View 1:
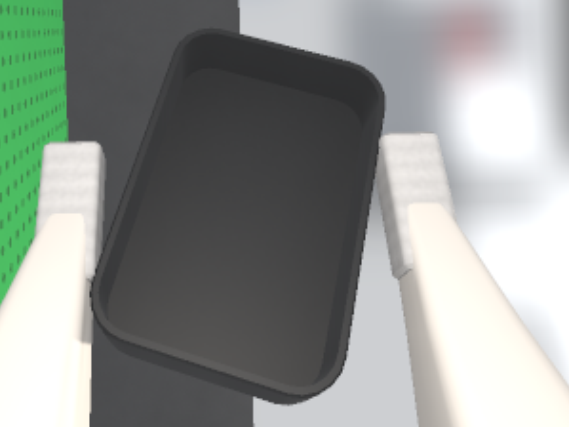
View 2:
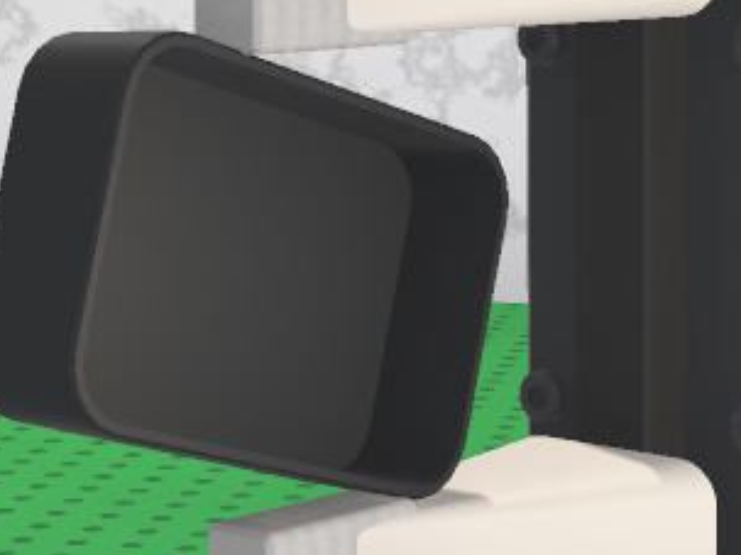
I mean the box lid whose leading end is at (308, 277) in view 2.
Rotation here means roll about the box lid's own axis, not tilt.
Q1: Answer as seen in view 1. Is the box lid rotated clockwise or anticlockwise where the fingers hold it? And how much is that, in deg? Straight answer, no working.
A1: Clockwise, 17.8°

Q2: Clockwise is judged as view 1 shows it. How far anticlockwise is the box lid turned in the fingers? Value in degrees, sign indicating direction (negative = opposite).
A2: -17.8
